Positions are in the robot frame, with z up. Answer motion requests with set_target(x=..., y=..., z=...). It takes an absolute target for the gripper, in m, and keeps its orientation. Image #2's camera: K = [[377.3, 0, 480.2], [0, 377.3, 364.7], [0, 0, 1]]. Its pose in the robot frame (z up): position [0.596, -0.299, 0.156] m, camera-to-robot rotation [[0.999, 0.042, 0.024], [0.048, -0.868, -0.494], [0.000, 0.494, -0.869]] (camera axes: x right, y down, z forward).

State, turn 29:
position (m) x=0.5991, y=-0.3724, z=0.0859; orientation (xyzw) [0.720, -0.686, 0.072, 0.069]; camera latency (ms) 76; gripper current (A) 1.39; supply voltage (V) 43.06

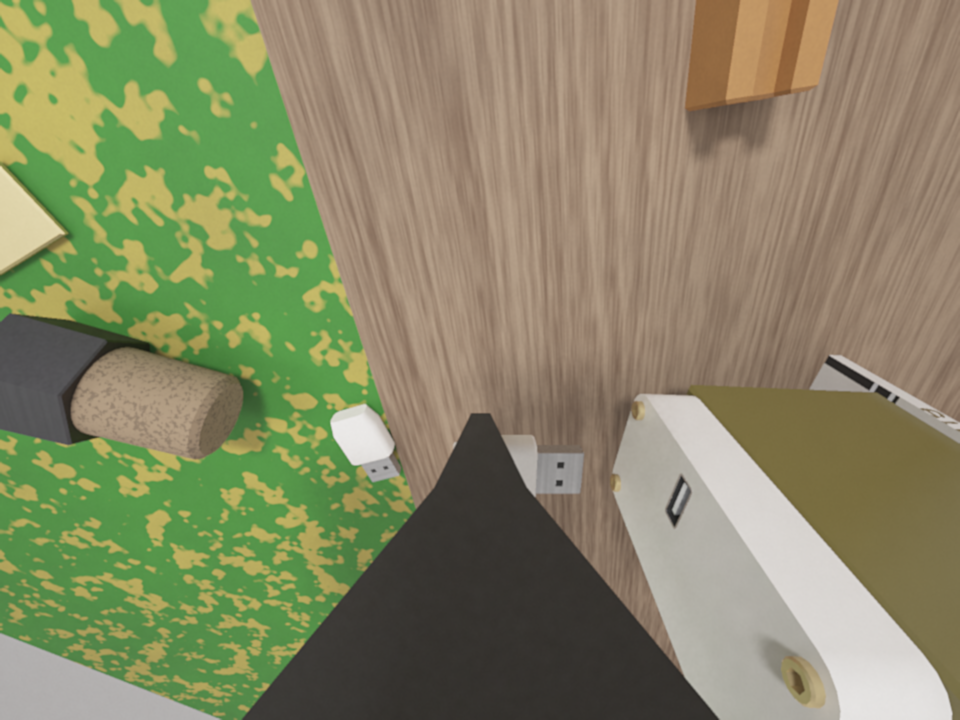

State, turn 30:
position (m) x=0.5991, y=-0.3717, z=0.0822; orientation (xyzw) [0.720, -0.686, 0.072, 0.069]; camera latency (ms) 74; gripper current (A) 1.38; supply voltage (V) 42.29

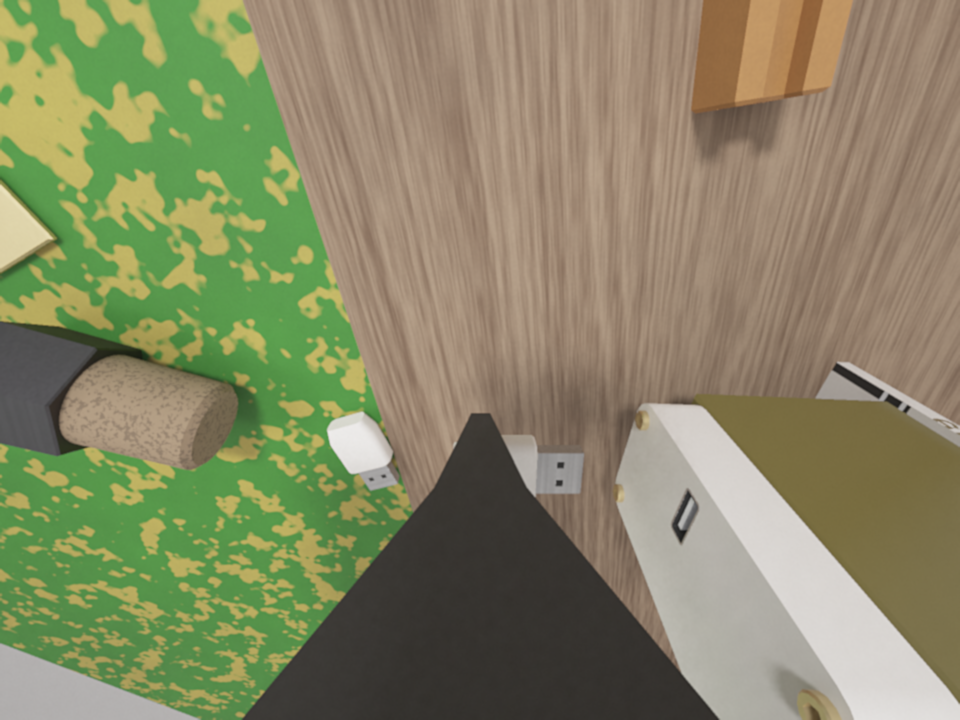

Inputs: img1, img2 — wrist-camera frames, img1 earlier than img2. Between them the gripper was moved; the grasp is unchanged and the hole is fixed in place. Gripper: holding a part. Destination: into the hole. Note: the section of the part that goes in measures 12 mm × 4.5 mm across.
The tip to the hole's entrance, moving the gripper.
set_target(x=0.6199, y=-0.3716, z=0.0962)
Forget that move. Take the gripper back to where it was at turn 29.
set_target(x=0.5991, y=-0.3724, z=0.0859)
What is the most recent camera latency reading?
74 ms
